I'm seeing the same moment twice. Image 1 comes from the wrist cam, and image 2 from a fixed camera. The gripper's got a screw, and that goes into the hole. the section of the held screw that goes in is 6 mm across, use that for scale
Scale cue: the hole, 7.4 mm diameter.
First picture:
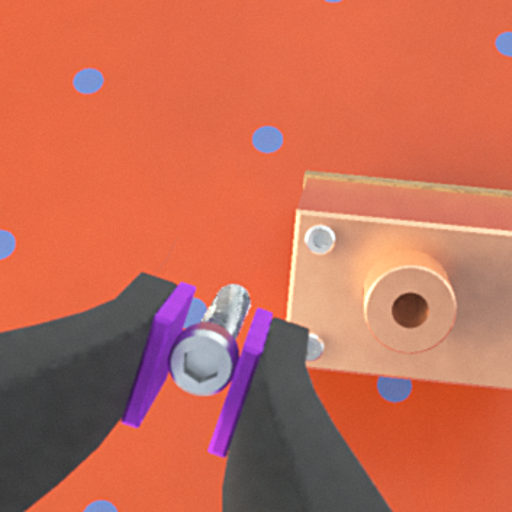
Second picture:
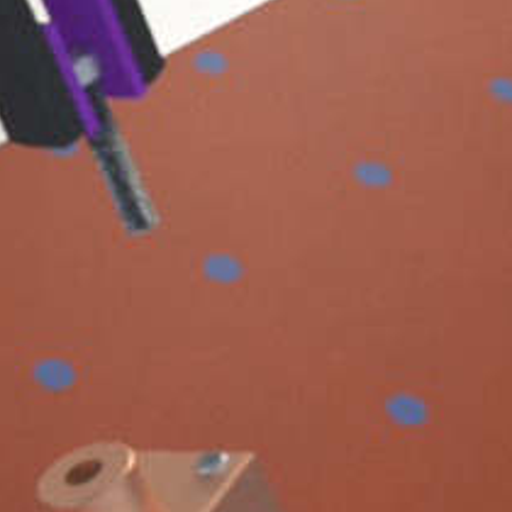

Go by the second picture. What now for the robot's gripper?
Shift the screw 27.4 mm left and 17.6 mm closer to the camera. Then push it straight in.
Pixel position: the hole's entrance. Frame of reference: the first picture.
(410, 310)
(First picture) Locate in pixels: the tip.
(233, 300)
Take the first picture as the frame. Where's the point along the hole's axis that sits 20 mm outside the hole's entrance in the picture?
(416, 342)
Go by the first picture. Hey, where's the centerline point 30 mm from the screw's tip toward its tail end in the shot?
(204, 357)
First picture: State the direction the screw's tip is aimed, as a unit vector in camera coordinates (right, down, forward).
[0.07, -0.21, 0.98]
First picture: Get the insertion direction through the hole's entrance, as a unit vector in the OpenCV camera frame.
[0.06, -0.22, 0.97]
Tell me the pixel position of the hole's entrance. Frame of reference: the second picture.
(83, 472)
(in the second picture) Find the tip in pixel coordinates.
(142, 225)
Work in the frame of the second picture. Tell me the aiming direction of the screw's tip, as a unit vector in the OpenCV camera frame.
[0.44, 0.82, 0.38]
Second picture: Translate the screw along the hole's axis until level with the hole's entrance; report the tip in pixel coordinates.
(206, 363)
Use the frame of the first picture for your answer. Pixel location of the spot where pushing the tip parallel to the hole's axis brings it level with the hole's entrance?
(251, 260)
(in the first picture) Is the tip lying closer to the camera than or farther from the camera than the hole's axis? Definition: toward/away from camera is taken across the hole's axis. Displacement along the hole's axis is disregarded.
Closer
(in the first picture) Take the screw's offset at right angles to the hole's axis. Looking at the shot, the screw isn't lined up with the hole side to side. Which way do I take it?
Right
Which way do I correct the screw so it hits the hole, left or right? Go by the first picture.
right
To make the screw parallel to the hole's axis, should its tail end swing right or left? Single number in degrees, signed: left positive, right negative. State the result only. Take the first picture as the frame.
0
